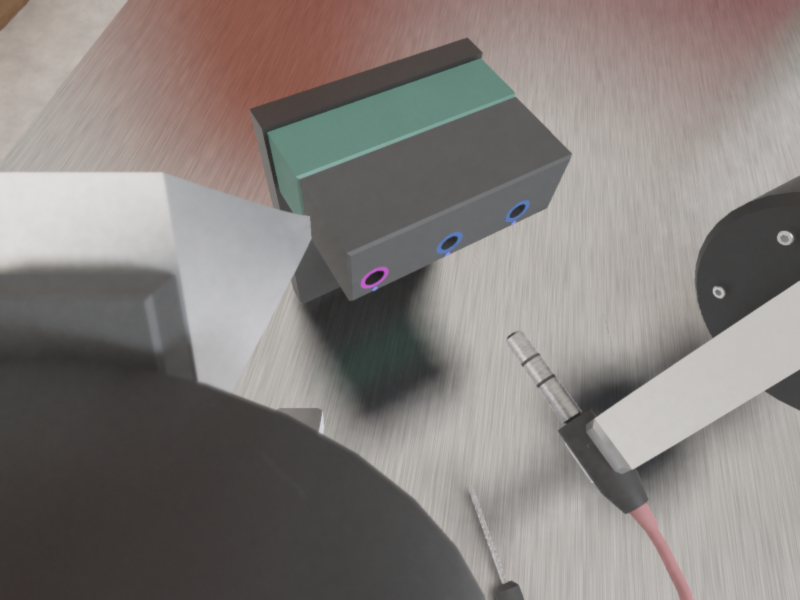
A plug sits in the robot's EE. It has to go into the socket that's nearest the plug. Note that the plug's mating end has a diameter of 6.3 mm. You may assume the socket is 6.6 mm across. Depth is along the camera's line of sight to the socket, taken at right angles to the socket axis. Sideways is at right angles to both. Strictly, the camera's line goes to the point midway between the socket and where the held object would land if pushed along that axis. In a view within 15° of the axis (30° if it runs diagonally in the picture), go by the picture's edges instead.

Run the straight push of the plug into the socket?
No. Move the plug 1.7 mm right and 3.8 mm to the near side. Then push it straight in.
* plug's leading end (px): [512, 334]
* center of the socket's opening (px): [449, 242]
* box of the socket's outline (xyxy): [441, 235, 457, 249]
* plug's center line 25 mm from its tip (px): [563, 404]
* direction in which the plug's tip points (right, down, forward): [-0.49, -0.78, 0.39]
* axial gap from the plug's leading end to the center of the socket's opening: 35.8 mm
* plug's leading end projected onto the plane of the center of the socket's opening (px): [448, 249]
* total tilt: 1°
